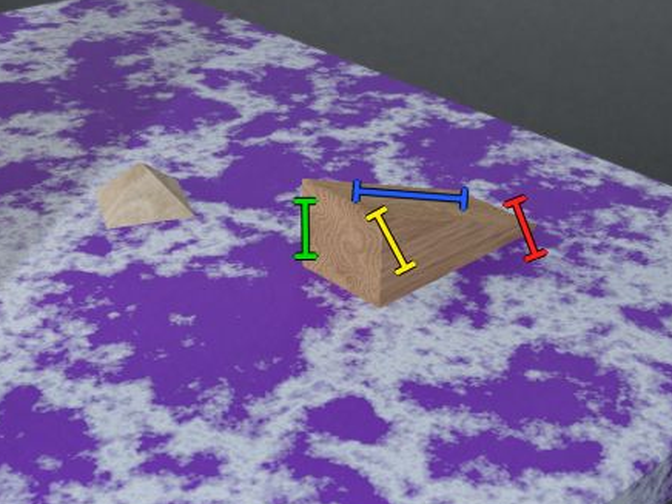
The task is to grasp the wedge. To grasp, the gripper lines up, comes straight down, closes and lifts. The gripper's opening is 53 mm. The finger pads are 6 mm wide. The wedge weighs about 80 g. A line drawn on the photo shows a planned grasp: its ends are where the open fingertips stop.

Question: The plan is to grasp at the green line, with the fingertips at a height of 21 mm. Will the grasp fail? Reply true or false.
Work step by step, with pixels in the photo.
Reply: Open fingertips: [305, 201] and [305, 256]
Way in: clear.
The fingers overlap it by 23 mm from their tips.
They meet a corner or a slope.
That's too steep for friction to hold.
Answer: true
